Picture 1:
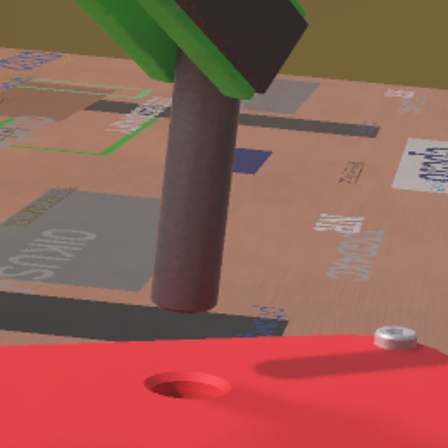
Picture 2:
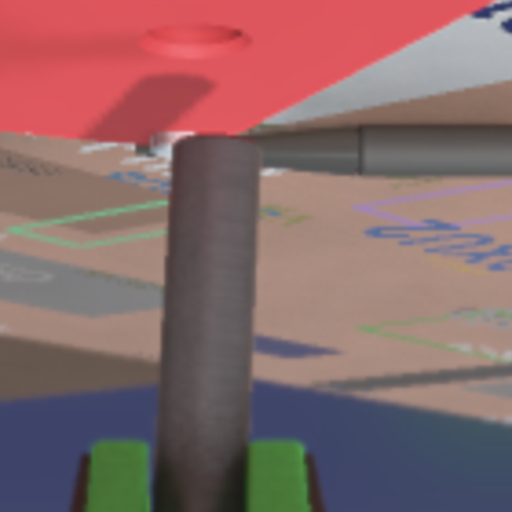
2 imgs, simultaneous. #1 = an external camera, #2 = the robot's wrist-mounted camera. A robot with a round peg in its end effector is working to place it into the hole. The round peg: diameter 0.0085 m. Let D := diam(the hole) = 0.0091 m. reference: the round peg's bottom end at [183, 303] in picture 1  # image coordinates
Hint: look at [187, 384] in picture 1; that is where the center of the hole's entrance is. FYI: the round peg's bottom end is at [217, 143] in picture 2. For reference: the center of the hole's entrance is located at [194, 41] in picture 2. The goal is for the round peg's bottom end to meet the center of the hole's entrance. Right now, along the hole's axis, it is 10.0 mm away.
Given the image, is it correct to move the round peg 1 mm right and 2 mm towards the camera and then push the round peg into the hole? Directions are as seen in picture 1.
No. Swing the round peg's rear end 2° away from the camera, pivoting on its tip. Then make that move, and guide it straight in.
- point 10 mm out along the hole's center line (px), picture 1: [193, 307]
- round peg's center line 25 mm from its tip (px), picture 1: [205, 110]
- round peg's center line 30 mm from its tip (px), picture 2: [200, 469]
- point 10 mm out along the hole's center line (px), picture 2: [194, 143]
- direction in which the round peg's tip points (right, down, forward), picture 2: [0.05, -0.95, 0.29]
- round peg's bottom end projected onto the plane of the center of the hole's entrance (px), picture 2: [216, 41]
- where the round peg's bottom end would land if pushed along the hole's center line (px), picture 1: [177, 380]

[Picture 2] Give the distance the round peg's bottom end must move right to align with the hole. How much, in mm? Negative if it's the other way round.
-2

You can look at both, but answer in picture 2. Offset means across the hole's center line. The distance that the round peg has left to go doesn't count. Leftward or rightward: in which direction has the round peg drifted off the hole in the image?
Rightward
